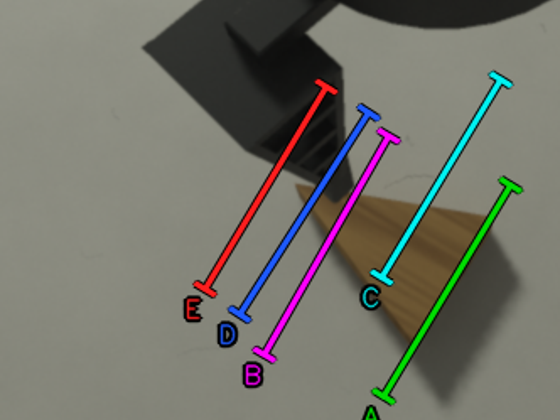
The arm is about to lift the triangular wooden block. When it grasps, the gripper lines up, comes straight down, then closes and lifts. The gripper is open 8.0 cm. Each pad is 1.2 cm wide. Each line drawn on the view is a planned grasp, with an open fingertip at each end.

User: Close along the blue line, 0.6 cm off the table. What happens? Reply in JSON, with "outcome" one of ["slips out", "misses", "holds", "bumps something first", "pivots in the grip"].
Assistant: {"outcome": "holds"}
